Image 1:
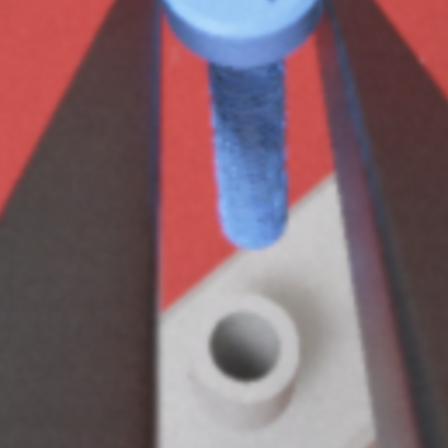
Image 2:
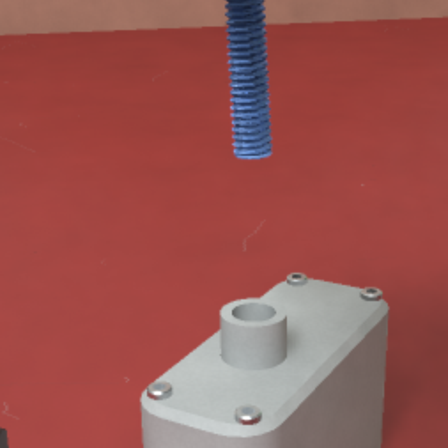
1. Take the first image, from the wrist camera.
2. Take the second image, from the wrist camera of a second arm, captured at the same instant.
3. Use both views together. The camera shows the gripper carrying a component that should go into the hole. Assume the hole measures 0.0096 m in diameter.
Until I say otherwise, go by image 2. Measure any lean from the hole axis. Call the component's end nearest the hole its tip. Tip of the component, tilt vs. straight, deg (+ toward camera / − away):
-2°
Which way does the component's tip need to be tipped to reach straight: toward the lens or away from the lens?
Toward the lens, by 2°.
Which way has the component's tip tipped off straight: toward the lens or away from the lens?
Away from the lens, by 2°.
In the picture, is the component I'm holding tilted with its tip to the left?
No
